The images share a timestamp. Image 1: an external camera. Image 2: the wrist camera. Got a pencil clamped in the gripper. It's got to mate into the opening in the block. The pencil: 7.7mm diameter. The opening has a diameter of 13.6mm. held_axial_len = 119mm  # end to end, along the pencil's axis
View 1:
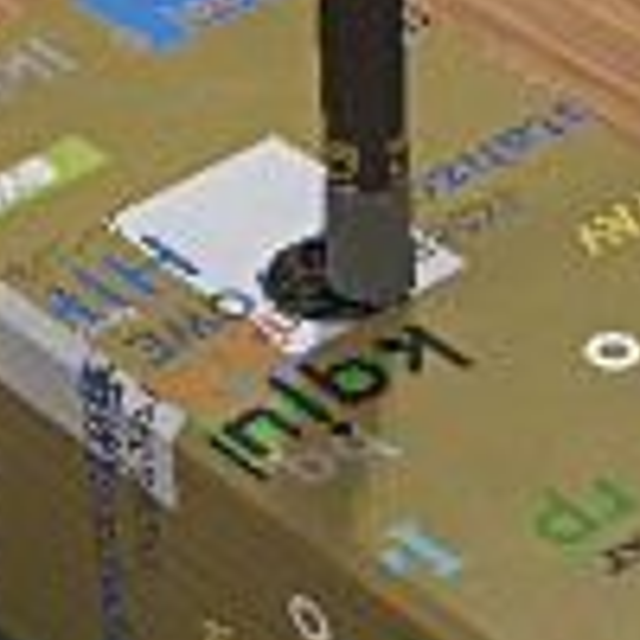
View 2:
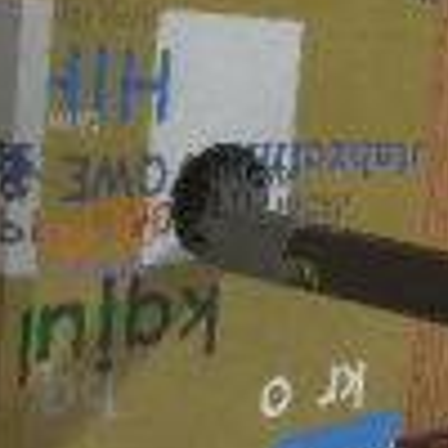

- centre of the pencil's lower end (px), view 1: [371, 284]
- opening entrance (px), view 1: [339, 277]
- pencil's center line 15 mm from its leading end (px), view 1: [365, 139]
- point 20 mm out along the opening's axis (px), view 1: [330, 83]
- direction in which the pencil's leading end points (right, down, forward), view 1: [0.05, 0.70, 0.71]
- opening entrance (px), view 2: [222, 202]
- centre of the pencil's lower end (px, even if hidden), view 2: [229, 237]
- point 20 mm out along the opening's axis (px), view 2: [356, 232]
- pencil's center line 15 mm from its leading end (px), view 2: [328, 260]
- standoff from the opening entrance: 1.0 mm
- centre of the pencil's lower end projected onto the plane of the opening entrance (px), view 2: [223, 235]
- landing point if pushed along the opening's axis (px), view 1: [371, 293]

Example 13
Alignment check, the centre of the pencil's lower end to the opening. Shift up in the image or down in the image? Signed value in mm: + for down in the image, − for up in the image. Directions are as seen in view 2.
-3.5
